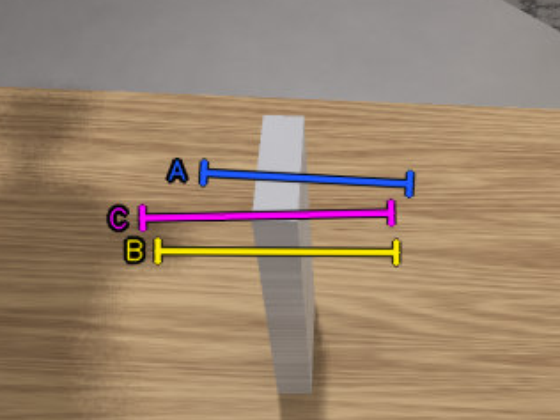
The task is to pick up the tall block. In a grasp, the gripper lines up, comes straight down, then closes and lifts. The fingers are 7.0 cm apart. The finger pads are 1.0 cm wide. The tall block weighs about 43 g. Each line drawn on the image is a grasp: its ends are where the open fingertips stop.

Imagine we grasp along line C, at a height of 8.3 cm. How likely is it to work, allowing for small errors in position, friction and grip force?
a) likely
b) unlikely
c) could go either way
a
